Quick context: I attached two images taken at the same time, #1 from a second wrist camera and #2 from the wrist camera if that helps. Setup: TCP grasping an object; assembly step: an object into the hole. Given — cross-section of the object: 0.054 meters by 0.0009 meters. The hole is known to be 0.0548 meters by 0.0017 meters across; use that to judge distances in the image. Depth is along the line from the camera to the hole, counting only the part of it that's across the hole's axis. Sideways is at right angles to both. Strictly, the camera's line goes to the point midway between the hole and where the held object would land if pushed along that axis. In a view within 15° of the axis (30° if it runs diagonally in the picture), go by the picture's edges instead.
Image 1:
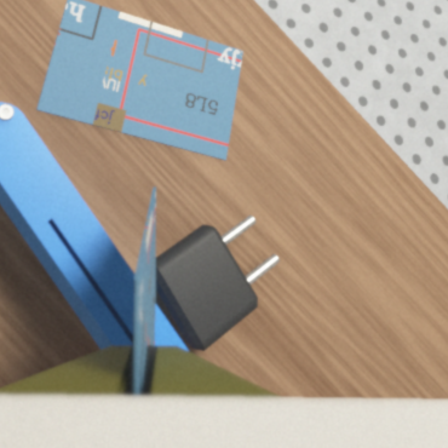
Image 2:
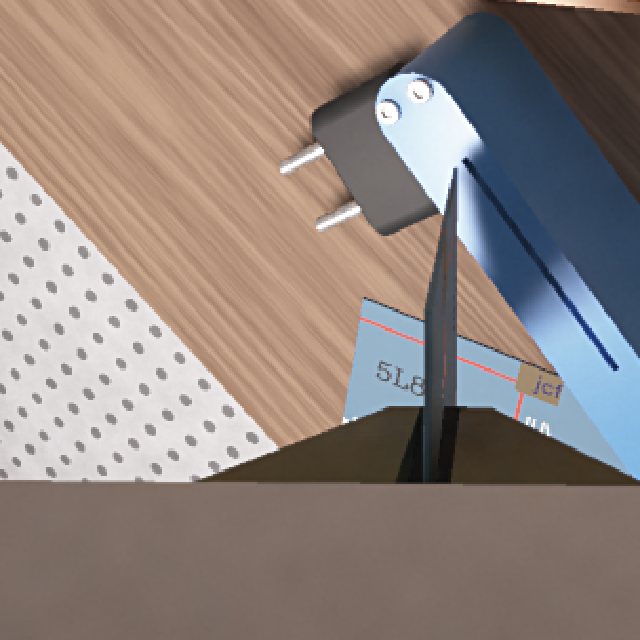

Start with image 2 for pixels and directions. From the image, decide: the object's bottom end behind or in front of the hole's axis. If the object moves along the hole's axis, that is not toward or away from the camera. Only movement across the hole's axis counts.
behind
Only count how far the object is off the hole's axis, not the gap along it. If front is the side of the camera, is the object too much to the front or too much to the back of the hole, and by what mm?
Too much to the back, 11 mm.
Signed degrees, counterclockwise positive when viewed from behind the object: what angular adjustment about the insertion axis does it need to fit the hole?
+35
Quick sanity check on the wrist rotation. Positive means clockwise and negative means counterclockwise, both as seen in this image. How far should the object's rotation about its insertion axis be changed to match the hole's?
-35°
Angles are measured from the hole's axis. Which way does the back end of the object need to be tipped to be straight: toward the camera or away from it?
The back end needs to be tipped away from the camera.
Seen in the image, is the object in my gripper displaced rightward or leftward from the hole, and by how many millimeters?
Leftward, 12 mm
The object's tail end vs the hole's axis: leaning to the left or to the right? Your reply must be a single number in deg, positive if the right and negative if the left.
9
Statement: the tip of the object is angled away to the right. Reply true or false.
false
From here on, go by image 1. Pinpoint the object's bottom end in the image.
(154, 272)
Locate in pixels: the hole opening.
(98, 290)
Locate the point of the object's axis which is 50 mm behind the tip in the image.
(146, 343)
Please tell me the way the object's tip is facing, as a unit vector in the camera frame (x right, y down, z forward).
[0.01, 0.00, 1.00]
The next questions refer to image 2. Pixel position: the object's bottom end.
(454, 298)
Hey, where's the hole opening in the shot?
(540, 264)
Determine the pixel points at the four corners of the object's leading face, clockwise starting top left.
(453, 174), (457, 174), (456, 422), (451, 422)
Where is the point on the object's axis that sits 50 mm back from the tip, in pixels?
(442, 408)
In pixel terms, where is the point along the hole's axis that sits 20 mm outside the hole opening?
(512, 322)
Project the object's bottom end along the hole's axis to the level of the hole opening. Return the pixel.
(469, 273)
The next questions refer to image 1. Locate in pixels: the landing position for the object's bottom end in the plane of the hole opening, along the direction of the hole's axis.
(146, 271)
